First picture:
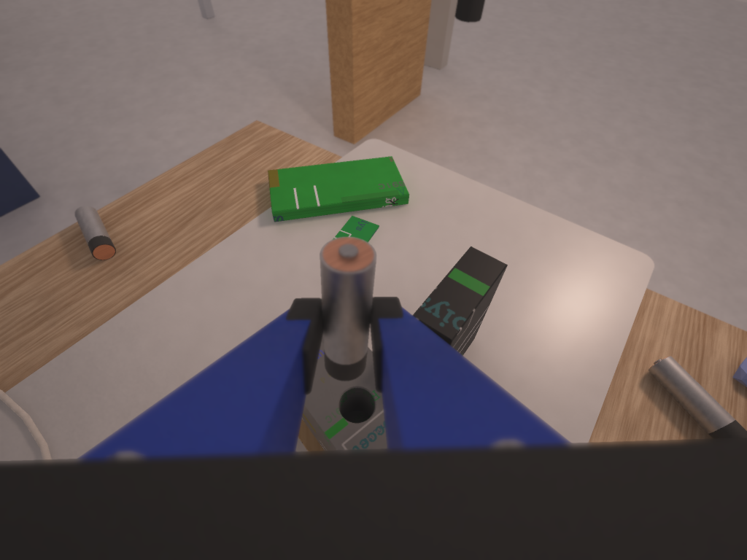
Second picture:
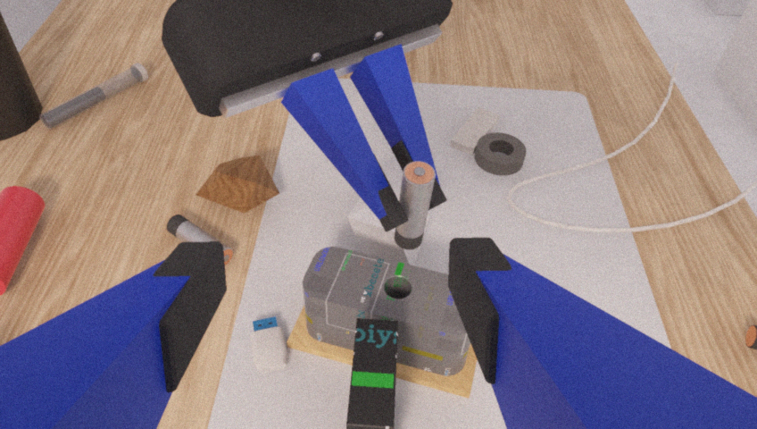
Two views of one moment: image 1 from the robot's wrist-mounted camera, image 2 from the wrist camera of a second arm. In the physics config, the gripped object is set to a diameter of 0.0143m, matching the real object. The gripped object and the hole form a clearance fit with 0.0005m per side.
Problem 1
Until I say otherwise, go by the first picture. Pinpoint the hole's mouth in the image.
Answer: (356, 404)
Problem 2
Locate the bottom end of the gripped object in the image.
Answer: (345, 363)
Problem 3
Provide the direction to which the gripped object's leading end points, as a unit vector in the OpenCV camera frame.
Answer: [-0.07, 0.70, 0.71]
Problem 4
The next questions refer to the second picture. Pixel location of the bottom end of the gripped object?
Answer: (408, 238)
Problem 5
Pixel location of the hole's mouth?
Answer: (398, 286)
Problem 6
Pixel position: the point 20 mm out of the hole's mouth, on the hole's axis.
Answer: (400, 263)
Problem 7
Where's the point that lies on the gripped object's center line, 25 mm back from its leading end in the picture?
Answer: (413, 208)
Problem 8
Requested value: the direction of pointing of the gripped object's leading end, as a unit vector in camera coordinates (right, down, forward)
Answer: [-0.06, 0.61, 0.79]
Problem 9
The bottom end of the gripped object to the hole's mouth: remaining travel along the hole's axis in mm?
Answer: 37.7 mm
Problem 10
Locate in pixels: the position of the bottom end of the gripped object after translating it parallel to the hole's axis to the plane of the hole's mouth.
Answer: (403, 284)
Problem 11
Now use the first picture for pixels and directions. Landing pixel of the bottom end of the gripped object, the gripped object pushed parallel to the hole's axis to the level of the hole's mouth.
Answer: (348, 404)
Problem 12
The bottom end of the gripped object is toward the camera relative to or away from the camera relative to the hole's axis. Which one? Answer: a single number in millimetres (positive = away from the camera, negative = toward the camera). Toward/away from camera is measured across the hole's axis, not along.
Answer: 0.4
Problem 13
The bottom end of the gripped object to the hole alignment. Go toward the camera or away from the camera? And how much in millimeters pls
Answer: 0.4 mm toward
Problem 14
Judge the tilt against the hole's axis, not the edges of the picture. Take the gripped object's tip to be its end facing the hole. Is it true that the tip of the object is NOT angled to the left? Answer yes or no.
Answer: no
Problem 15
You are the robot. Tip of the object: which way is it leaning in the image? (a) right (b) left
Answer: b
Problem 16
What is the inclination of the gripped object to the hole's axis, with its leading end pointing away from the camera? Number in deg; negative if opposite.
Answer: -6
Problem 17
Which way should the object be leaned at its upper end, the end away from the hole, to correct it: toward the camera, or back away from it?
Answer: Toward the camera
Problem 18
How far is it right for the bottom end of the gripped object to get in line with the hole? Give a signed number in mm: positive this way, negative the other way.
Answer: 3.6
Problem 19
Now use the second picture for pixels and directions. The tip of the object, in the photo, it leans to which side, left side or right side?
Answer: left
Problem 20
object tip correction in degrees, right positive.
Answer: 2
